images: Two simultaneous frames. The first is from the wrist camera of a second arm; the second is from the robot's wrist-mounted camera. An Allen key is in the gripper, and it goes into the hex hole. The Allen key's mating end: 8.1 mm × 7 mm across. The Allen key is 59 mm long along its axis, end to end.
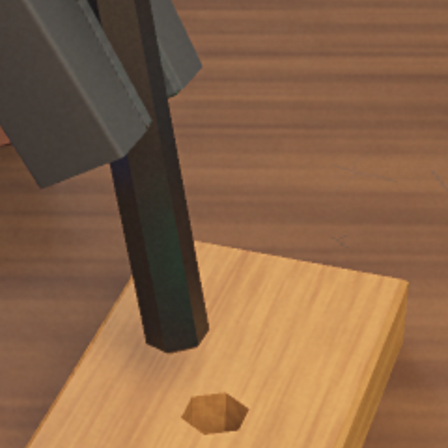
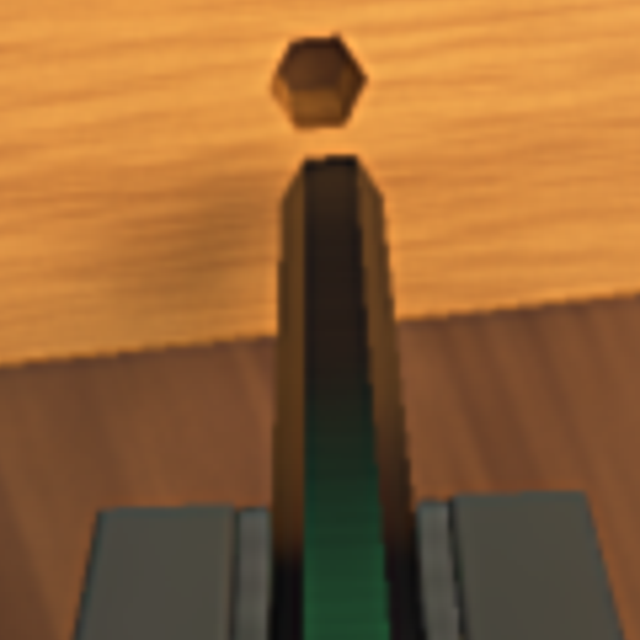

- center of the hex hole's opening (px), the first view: (215, 413)
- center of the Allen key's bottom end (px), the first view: (178, 339)
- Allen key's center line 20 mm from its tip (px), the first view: (150, 194)
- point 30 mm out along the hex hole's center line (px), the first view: (218, 215)
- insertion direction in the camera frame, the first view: [0.01, 0.78, 0.62]
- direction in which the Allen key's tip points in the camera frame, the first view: [0.17, 0.85, 0.49]
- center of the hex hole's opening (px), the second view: (318, 82)
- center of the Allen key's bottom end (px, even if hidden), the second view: (331, 194)
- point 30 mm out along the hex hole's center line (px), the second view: (356, 247)
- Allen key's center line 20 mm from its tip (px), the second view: (338, 401)
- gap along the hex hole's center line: 11 mm
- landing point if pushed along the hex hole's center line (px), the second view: (320, 141)
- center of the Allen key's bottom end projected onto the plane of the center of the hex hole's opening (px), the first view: (178, 405)

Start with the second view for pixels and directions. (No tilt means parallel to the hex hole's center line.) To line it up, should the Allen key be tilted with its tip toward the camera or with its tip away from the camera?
Tilt it 11° with its tip away from the camera.

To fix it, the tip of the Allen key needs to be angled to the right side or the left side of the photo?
It needs to be angled to the left side.

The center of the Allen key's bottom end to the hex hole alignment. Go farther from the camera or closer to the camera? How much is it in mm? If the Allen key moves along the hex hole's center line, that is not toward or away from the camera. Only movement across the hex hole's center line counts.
5 mm closer

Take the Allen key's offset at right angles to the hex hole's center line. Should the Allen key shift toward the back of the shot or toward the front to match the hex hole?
Toward the front

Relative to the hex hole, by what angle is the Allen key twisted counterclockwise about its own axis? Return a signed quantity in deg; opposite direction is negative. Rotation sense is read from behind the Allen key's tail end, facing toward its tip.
-1

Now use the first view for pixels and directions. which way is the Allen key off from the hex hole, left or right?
left
